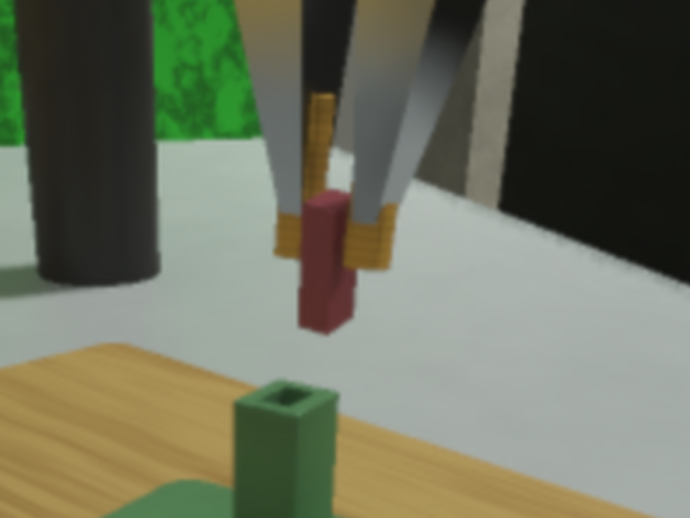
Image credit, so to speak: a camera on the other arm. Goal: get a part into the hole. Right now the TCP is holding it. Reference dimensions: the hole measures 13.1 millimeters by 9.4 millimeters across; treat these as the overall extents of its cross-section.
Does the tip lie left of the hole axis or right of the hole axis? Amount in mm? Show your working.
Tip at [325, 323], hole at [286, 396]
Gap along the axis ≈ 17.9 mm
Pushed straight in, it lands at [322, 397]
Its miss has a component of 35.7 px right
Scale that way ≈ 3.97 px/mm
Offset = 35.7 / 3.97 = 9.0 mm
Answer: 9.0 mm right

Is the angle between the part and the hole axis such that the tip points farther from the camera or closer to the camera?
farther

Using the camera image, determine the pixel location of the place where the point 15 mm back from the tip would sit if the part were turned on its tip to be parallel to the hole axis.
[328, 256]
